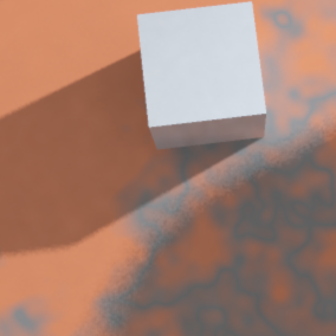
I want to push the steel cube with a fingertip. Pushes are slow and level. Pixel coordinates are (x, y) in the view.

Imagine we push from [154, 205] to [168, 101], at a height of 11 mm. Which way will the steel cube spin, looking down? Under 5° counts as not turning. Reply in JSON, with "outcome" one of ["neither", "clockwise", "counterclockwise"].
{"outcome": "clockwise"}
